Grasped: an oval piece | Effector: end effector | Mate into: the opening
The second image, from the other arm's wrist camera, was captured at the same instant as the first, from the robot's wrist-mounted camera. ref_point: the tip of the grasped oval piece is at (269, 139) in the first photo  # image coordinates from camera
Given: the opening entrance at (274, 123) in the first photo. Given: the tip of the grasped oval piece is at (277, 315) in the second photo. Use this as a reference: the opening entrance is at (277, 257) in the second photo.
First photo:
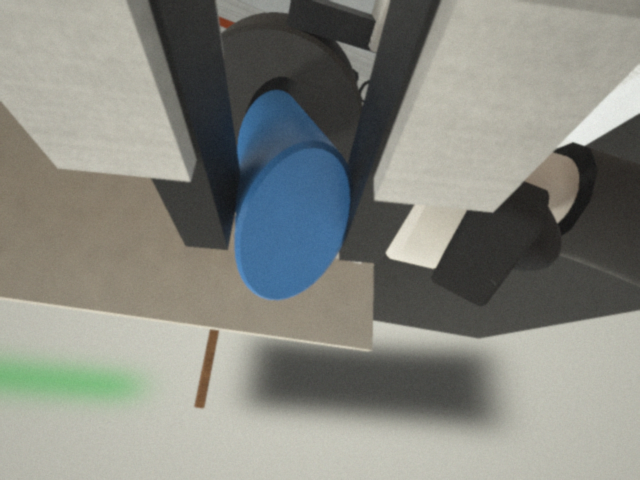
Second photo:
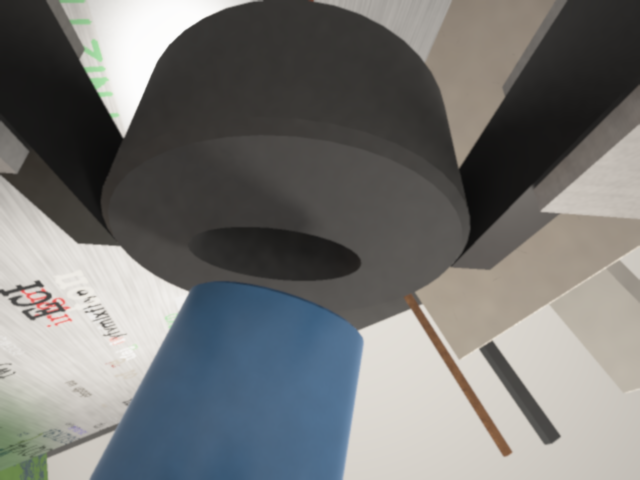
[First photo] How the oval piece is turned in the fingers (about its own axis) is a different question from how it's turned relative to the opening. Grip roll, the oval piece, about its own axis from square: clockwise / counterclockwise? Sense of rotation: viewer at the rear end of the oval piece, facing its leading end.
clockwise
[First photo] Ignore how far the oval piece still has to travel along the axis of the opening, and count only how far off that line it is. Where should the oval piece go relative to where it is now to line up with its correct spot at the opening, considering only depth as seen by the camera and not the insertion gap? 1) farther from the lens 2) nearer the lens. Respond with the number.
2
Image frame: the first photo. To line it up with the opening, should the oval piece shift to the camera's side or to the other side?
the camera's side
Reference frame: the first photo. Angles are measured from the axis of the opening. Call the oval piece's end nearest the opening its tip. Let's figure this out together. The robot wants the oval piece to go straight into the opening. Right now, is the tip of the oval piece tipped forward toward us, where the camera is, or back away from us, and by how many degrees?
Back away from us, 13 degrees.
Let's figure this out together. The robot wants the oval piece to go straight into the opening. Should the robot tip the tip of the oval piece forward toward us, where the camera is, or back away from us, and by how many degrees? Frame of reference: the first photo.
Forward toward us, 13 degrees.
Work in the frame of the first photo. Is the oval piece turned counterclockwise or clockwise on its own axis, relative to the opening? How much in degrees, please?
3 deg counterclockwise
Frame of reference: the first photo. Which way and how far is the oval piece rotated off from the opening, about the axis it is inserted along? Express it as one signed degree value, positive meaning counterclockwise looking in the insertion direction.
+3°
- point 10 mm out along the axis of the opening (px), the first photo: (271, 132)
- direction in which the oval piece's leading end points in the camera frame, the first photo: [-0.19, -0.48, 0.86]
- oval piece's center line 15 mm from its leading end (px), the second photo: (255, 382)
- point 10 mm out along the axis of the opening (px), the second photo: (273, 296)
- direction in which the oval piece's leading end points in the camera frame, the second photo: [0.22, -0.75, 0.63]
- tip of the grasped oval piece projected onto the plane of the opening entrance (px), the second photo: (283, 258)
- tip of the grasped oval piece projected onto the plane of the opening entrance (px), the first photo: (272, 126)
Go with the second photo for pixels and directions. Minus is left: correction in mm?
-1.3 mm
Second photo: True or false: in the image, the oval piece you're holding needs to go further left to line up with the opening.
True
